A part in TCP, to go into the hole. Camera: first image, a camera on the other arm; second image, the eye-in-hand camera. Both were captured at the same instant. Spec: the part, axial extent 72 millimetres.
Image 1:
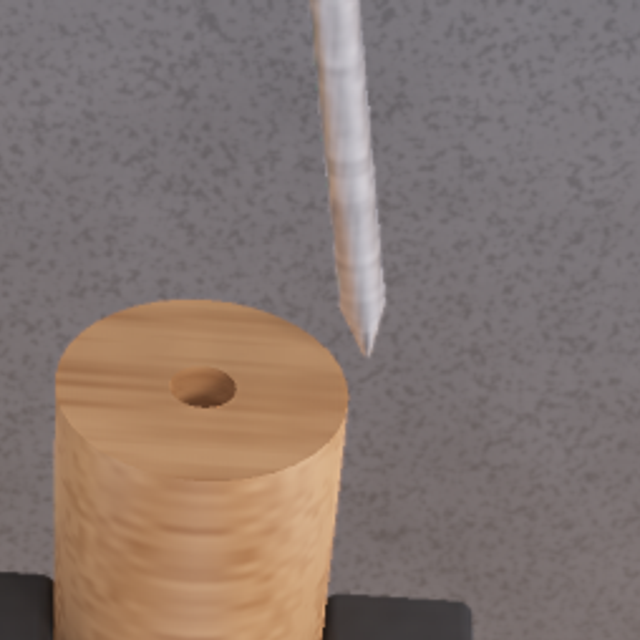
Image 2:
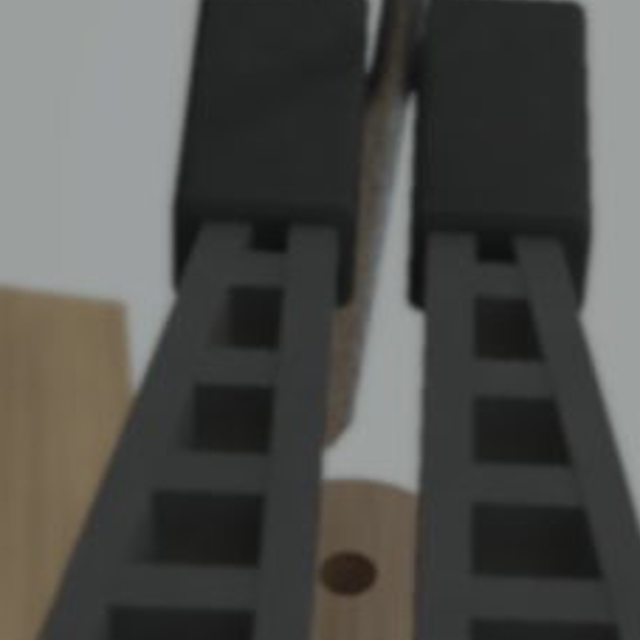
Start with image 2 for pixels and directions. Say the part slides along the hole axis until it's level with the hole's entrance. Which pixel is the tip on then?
[329, 466]
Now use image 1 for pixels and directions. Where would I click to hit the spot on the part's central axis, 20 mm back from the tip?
[338, 55]
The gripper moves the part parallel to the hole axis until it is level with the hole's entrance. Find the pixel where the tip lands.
[363, 380]
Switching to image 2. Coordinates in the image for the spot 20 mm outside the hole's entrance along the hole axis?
[357, 353]
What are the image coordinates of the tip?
[329, 447]
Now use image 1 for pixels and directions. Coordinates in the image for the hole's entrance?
[202, 386]
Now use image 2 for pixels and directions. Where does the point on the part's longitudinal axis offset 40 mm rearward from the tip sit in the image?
[396, 48]
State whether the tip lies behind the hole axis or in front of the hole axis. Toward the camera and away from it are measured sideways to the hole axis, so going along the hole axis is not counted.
behind
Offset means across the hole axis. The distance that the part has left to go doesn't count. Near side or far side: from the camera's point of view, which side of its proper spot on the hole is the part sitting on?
Far side
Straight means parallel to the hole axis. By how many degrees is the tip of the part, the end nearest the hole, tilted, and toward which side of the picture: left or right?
4° to the left
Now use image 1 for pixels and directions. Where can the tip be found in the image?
[366, 354]
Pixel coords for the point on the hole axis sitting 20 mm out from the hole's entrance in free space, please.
[221, 73]
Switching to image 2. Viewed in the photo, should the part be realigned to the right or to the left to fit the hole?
Right
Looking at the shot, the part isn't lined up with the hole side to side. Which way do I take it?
Right
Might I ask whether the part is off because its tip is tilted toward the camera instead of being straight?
No
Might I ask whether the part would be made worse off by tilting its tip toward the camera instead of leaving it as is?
No
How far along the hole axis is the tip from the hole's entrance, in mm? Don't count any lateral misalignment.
1.8 mm
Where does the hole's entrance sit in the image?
[348, 573]
